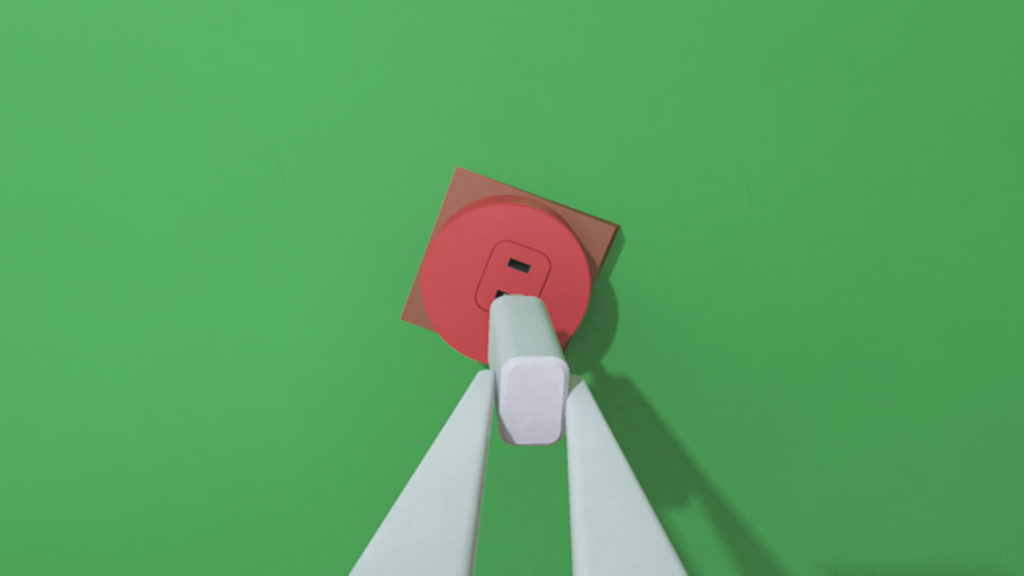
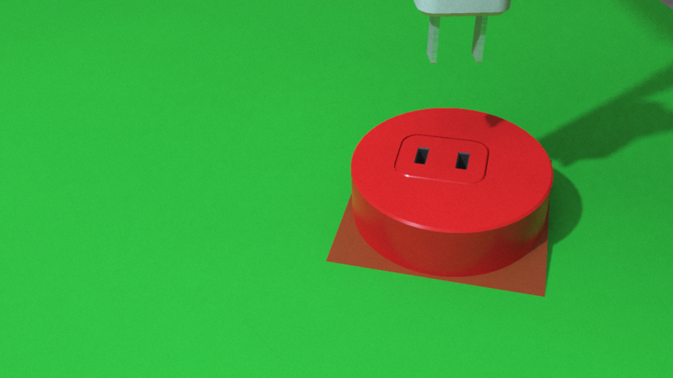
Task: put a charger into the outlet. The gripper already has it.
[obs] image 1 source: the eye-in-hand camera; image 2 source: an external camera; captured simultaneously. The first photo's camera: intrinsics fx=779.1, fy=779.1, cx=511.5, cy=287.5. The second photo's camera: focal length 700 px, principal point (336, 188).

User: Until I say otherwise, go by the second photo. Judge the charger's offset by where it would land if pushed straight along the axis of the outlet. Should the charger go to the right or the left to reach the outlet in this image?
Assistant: The left

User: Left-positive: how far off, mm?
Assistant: -1 mm
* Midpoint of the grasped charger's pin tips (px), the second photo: (453, 58)

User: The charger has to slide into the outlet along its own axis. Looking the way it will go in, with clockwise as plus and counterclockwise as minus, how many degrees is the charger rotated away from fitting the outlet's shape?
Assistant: -19°
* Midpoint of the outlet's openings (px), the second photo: (442, 158)
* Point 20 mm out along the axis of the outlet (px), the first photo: (513, 297)
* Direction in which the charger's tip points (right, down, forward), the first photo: [-0.09, -0.32, 0.94]
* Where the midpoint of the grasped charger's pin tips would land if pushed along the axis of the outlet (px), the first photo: (511, 285)
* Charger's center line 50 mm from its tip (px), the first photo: (529, 384)
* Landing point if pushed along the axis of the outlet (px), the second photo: (446, 158)
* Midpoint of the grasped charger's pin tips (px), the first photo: (512, 315)
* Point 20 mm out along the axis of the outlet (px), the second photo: (445, 104)
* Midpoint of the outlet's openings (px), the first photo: (512, 281)

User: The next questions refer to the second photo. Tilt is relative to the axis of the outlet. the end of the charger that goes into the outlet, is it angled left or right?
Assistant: left

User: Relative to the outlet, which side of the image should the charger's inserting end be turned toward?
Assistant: Right
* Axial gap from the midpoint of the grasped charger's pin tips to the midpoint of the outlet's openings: 35 mm

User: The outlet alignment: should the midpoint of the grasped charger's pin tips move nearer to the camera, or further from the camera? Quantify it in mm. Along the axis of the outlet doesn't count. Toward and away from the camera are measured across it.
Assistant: 0 mm

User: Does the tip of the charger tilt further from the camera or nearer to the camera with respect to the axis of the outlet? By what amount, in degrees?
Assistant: Nearer, 5 degrees
